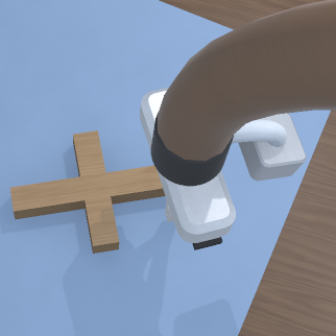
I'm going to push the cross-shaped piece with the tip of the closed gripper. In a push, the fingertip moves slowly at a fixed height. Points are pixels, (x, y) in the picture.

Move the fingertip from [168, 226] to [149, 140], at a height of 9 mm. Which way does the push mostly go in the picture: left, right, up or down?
up

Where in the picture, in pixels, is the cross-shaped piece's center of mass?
[95, 190]

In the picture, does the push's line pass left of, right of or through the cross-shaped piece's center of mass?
Right of it

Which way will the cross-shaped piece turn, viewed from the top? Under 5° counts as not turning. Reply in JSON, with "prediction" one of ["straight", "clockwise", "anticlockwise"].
{"prediction": "anticlockwise"}
